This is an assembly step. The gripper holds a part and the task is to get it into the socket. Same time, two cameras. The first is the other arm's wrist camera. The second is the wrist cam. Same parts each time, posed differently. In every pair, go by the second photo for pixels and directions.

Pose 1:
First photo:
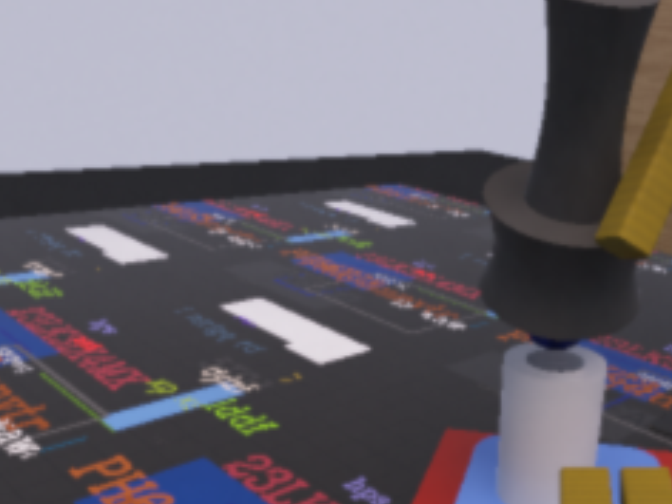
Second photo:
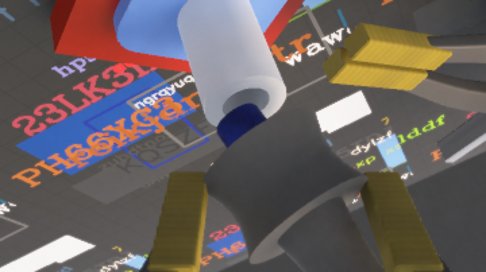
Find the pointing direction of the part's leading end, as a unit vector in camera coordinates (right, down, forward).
[-0.54, -0.75, 0.38]

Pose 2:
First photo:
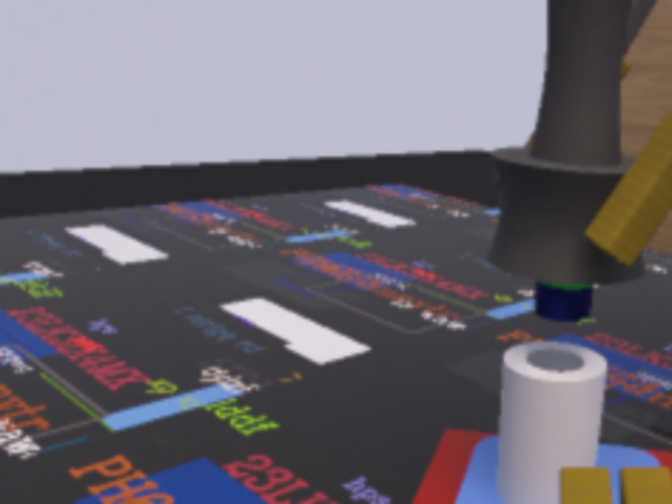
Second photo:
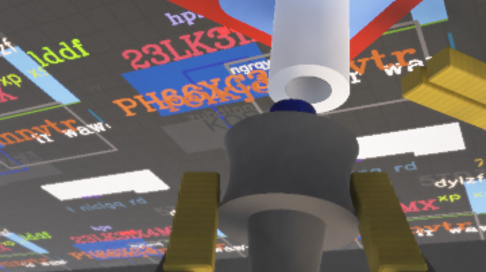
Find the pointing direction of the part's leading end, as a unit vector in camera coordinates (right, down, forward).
[0.09, -0.83, 0.55]

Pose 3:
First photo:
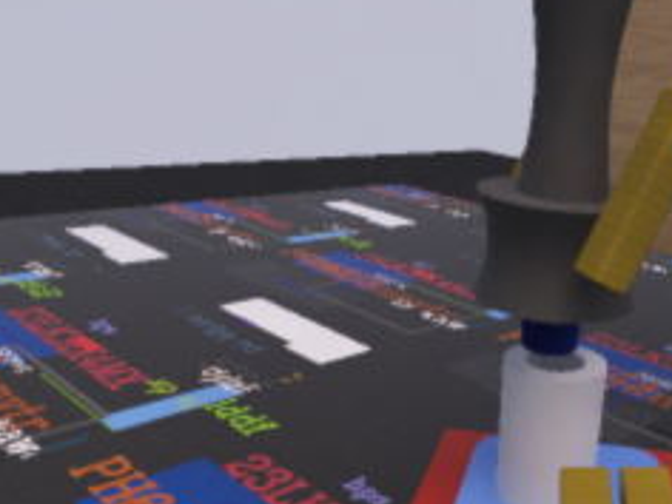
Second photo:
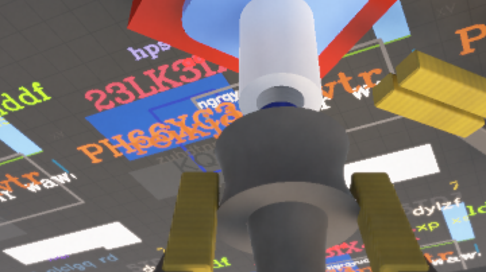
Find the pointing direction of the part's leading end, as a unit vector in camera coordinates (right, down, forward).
[-0.02, -0.76, 0.64]

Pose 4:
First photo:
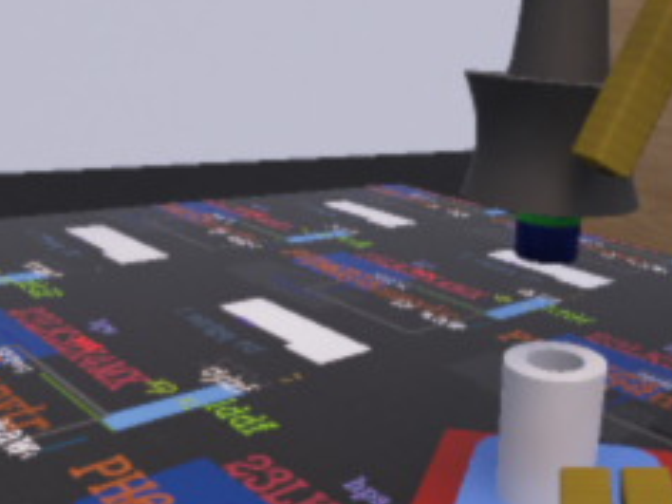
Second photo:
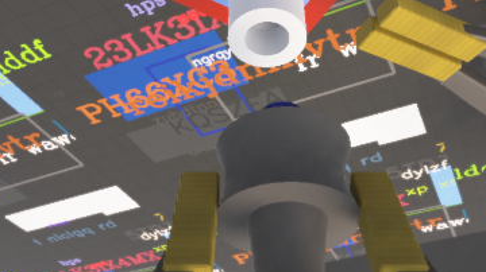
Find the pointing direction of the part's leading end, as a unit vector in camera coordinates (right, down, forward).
[0.00, -0.76, 0.64]

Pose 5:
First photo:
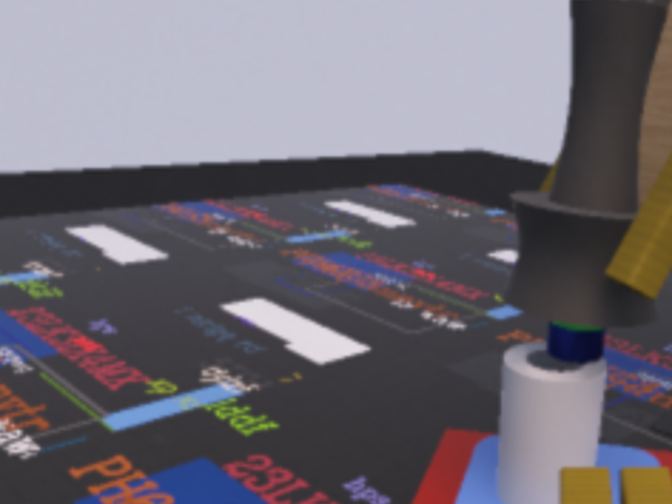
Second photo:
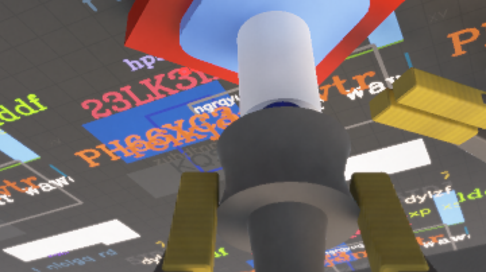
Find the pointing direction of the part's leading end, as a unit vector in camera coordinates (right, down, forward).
[0.00, -0.76, 0.64]

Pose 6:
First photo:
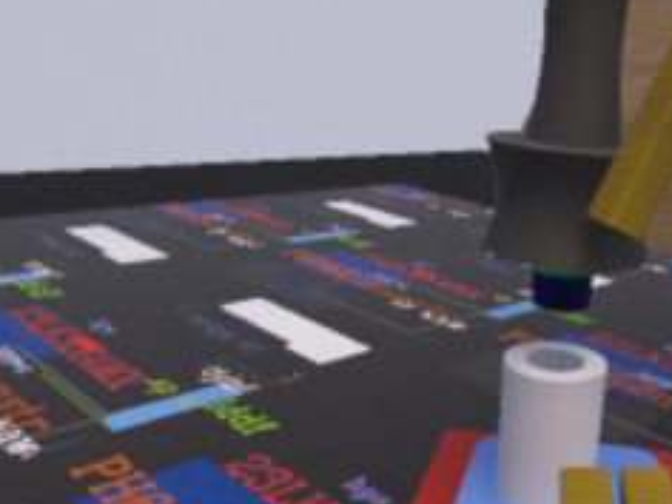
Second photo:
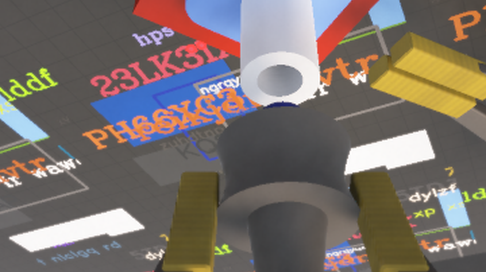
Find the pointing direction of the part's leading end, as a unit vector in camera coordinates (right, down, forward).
[0.00, -0.76, 0.64]
